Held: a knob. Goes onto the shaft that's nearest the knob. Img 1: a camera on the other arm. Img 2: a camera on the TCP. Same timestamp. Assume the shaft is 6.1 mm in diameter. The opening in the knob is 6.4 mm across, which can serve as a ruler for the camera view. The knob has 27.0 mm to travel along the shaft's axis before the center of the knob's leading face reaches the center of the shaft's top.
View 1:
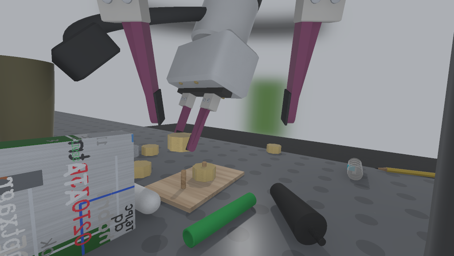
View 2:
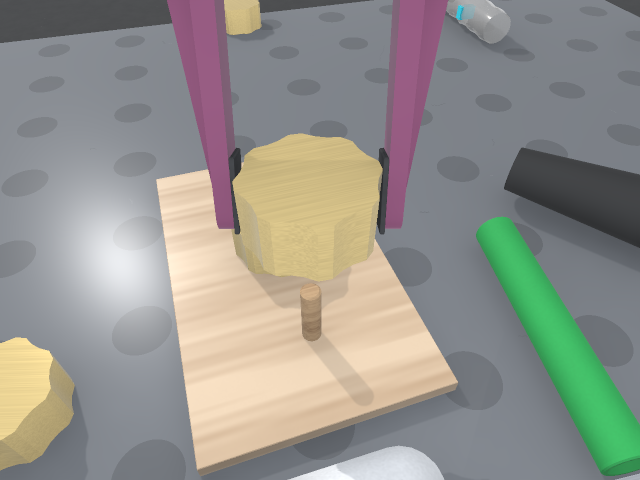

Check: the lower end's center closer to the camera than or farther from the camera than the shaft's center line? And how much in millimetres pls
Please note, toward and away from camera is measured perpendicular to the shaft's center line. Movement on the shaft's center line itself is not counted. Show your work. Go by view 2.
View 2: lower end at (310,229), shaft at (310,290)
View 1: lower end at (181,148), shaft at (183,170)
Let g be the gap along the axis, d the offset away from view 2's camera, and s the offset to the right in view 2
s ≈ 0.3 mm
In view 2 it looks 14.2 mm out along the axis: 0.61 g + 0.79 d = 14.2
In view 1 it looks 24.7 mm out along the axis: 0.94 g + 0.18 d - 0.3 s = 24.7
Solving: g = 26.9 mm, d = -2.8 mm
Answer: 2.8 mm closer
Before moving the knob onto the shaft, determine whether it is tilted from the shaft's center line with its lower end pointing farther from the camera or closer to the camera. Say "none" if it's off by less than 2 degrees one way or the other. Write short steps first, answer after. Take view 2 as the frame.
If it were straight, the knob would be seen about 45° from end-on
It's seen about 45° from end-on
Its back end leans 45 - 45 = 0°
Answer: none
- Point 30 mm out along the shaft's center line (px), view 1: (184,145)
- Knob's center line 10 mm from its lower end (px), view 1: (182,140)
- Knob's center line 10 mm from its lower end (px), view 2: (309,197)
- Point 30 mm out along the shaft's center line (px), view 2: (308,212)
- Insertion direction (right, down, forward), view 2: [0.00, 0.69, 0.72]
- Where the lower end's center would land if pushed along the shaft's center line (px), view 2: (311,298)
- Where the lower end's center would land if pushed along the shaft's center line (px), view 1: (181,170)
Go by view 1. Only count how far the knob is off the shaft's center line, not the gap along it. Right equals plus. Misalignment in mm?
-2.4 mm
